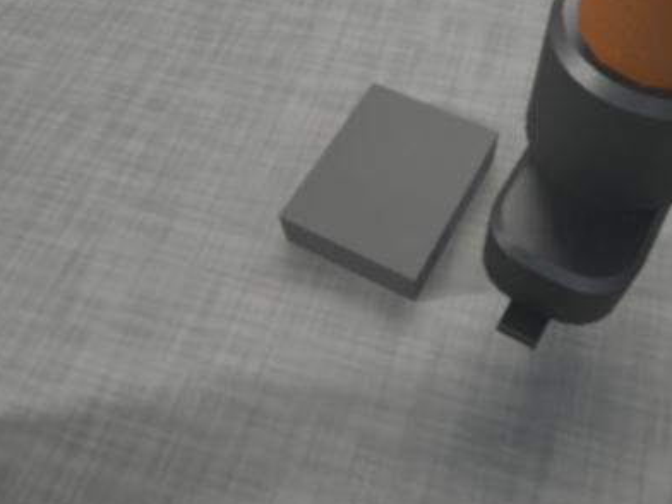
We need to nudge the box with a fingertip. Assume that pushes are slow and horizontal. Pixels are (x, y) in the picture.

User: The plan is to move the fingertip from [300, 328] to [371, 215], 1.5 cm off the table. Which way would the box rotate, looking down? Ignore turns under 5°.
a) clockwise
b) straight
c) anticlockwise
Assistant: b
